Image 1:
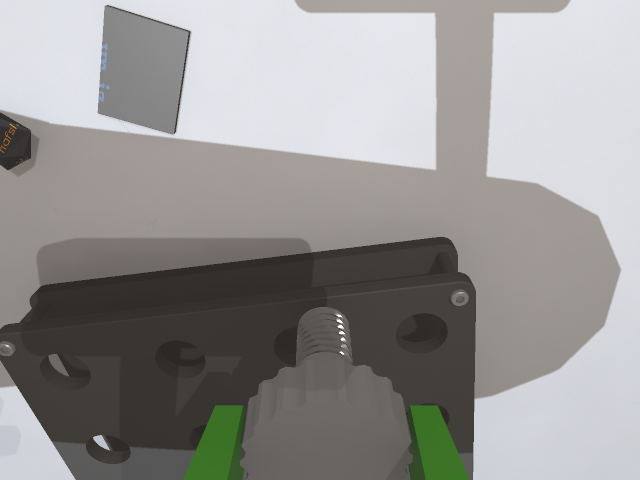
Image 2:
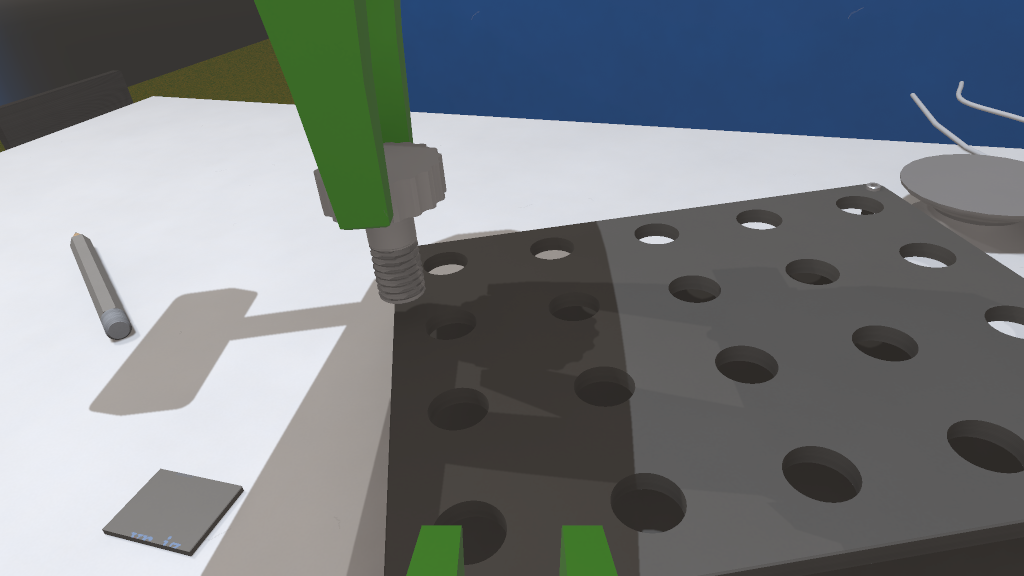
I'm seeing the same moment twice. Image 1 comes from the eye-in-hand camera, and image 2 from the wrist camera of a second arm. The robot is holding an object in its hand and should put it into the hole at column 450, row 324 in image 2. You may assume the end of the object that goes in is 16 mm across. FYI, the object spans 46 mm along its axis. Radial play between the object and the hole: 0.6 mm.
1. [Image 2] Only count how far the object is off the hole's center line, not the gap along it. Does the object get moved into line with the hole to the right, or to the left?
right
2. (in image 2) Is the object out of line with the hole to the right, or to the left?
left
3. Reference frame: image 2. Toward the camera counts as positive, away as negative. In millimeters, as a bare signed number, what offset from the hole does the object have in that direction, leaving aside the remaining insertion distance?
-11.6
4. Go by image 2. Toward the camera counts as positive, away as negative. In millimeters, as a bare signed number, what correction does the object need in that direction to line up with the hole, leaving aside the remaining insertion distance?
11.6
